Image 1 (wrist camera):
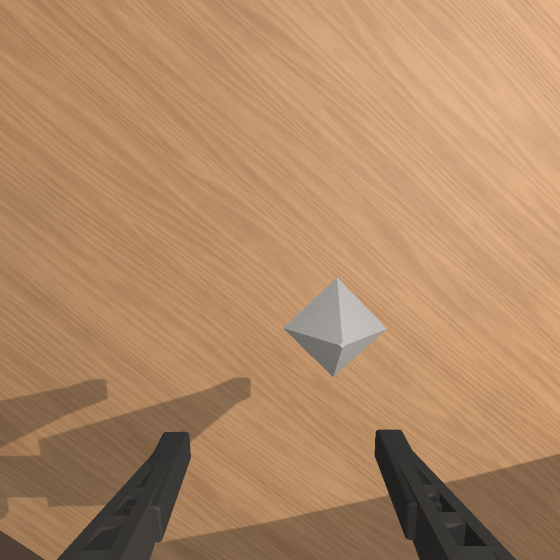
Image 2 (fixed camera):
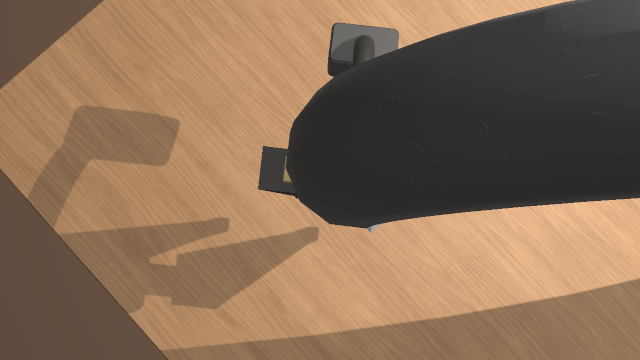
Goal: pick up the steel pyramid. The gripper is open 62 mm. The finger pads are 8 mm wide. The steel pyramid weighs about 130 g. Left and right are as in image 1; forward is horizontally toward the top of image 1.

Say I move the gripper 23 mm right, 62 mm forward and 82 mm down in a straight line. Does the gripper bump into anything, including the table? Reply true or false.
false
